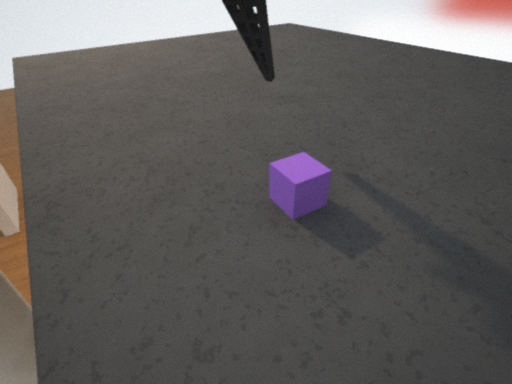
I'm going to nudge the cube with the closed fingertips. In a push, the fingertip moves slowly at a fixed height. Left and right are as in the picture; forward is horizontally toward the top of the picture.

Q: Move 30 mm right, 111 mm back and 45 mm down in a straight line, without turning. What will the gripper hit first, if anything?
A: The cube
